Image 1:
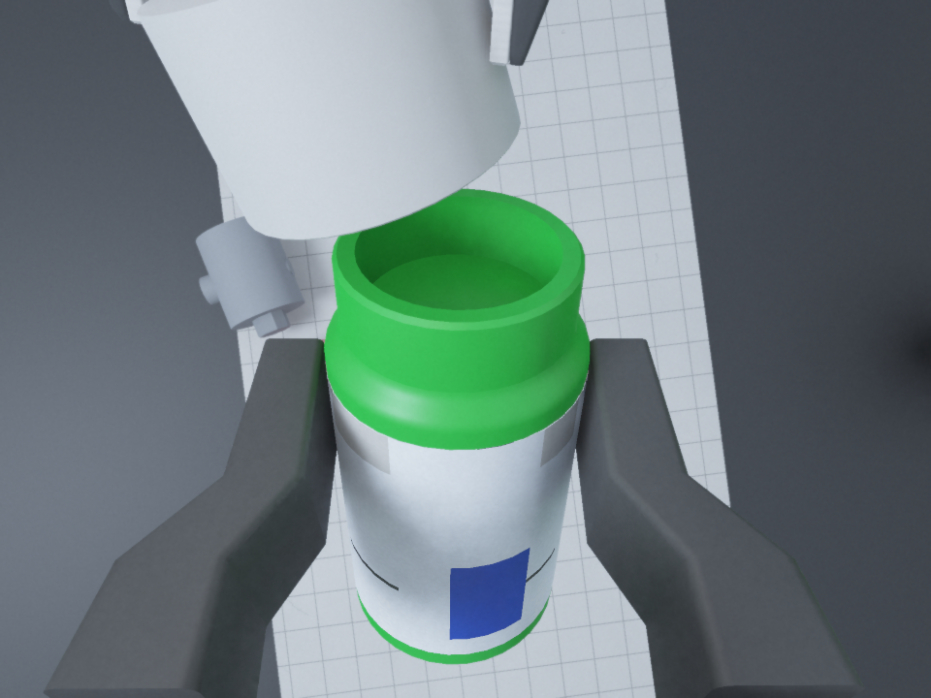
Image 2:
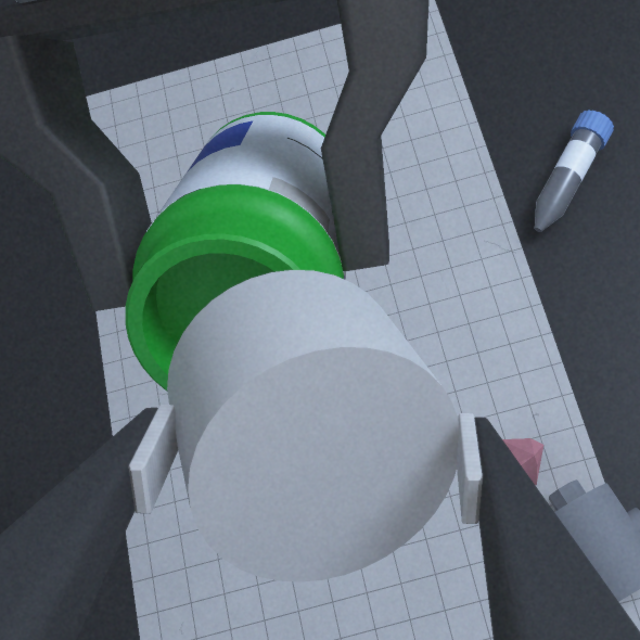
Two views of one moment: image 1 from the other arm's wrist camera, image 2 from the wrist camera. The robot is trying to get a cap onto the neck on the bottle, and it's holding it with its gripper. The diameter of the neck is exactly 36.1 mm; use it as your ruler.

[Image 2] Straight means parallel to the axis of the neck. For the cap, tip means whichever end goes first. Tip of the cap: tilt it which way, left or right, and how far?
17° to the right

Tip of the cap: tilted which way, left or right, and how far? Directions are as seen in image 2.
17° to the left

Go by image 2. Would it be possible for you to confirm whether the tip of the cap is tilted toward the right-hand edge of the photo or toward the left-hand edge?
It is tilted toward the left-hand edge.

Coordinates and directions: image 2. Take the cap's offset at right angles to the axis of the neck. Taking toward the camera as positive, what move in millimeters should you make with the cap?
1 mm

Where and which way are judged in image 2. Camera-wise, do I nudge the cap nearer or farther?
nearer

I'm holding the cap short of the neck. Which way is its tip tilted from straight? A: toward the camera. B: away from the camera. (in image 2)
B

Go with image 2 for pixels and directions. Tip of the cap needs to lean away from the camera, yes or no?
No

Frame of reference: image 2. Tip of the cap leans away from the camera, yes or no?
Yes

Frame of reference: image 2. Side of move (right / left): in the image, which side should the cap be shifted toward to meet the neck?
Left
